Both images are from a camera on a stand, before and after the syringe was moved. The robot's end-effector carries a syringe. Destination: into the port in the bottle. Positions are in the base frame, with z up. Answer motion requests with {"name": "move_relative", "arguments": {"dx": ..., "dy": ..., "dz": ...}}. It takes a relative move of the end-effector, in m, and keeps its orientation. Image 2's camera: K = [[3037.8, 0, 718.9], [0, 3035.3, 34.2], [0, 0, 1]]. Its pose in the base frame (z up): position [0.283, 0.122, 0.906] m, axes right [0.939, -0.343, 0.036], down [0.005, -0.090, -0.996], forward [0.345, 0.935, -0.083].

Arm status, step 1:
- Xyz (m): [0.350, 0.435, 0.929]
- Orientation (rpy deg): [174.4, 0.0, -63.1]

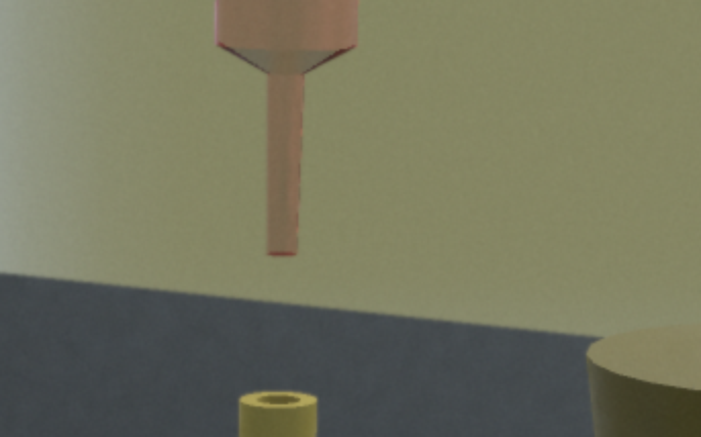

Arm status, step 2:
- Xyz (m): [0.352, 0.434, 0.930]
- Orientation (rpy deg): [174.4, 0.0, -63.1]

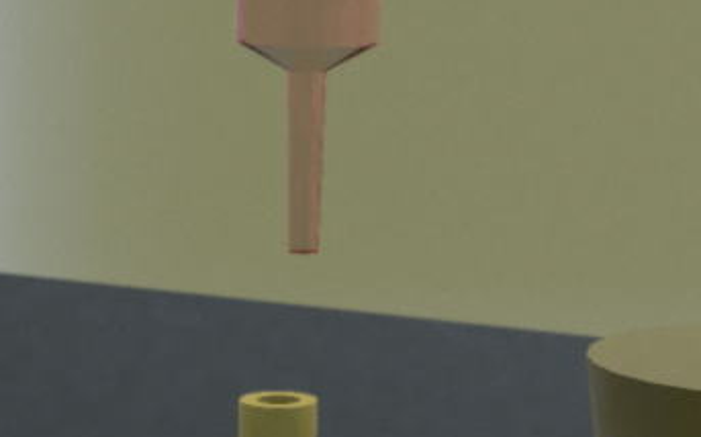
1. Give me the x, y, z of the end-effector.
[0.352, 0.434, 0.930]
